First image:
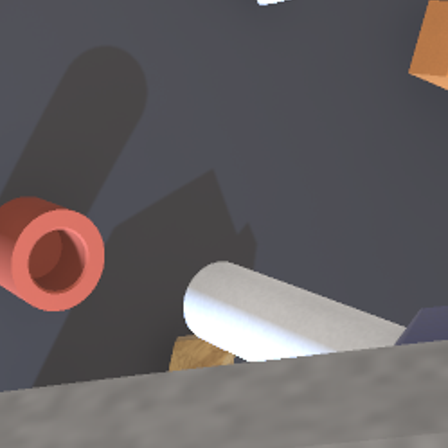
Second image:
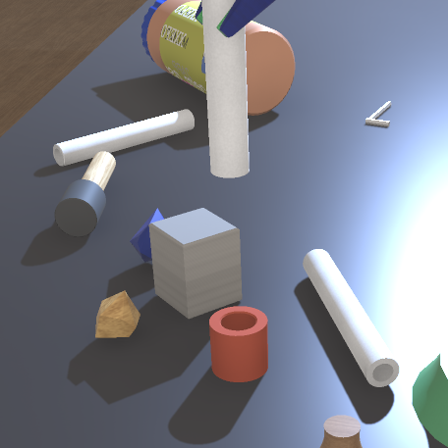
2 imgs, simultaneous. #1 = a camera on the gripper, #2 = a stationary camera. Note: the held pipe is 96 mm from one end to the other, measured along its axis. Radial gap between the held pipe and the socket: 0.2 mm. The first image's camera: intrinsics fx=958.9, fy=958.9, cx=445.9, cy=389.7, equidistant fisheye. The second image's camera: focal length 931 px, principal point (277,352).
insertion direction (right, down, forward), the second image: [0.01, 0.84, 0.54]
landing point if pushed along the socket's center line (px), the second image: (236,328)
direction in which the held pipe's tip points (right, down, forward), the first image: [-0.71, -0.30, 0.64]
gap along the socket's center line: 63.6 mm
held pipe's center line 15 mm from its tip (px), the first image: (270,323)
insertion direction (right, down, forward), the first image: [-0.71, -0.30, 0.64]
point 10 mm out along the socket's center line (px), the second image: (237,298)
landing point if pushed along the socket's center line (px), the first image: (65,235)
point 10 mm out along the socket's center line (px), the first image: (77,269)
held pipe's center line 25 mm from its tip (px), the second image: (227,98)
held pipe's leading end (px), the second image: (230,170)
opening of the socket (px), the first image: (58,260)

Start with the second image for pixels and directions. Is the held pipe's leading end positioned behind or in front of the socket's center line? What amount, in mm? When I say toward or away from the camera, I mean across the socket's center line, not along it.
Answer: in front, 5.6 mm

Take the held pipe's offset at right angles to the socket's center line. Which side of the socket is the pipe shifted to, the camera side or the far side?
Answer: The camera side, 5.6 mm.
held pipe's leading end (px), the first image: (218,301)
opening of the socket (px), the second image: (238,320)

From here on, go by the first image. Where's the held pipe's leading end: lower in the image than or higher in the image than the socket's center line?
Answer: higher

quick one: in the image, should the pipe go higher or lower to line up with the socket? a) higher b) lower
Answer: b
